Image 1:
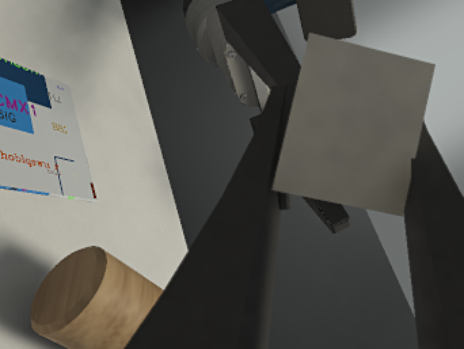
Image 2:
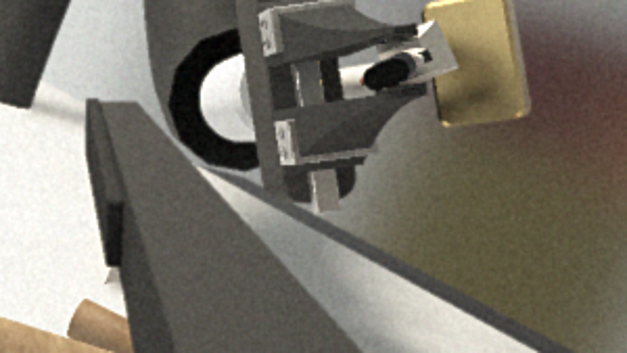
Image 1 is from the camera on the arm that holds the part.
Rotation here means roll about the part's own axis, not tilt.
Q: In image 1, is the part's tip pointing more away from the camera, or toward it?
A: Away
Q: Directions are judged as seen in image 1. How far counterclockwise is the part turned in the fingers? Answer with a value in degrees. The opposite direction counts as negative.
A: -14
